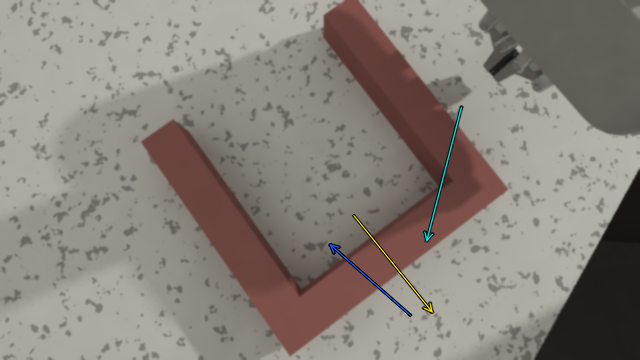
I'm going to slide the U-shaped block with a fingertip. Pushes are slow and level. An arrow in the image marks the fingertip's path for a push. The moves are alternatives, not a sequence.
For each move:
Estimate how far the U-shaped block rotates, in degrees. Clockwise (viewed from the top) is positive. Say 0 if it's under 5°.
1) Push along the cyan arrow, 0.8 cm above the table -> 23
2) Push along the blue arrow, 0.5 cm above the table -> 14
